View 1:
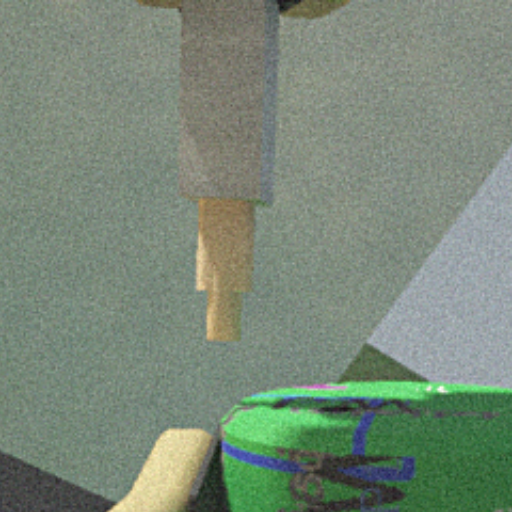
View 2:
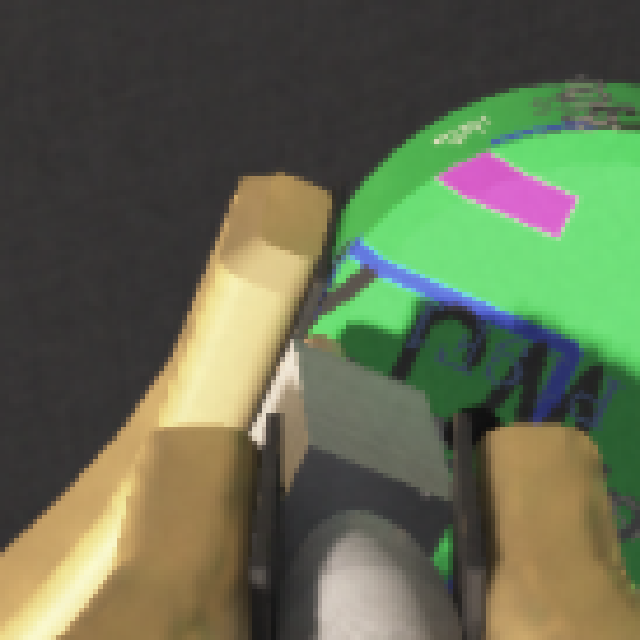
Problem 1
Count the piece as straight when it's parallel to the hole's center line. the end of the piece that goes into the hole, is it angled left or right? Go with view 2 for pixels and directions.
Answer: left
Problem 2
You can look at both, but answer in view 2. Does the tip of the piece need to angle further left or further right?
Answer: Further right
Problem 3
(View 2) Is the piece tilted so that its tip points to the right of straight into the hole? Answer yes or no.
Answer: no
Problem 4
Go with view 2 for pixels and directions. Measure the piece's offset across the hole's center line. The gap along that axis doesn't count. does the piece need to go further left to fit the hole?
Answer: no
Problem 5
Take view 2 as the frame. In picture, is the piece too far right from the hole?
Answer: No
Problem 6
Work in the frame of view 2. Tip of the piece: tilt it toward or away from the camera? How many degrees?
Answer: Toward, 3°
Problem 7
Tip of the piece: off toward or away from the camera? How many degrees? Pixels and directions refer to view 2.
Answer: Away, 3°
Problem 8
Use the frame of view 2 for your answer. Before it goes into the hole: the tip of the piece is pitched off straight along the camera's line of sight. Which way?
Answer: Away from the lens
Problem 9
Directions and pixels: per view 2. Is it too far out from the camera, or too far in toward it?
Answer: Too far in toward the camera, 8.3 mm.
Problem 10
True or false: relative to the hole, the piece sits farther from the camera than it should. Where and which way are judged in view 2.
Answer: False
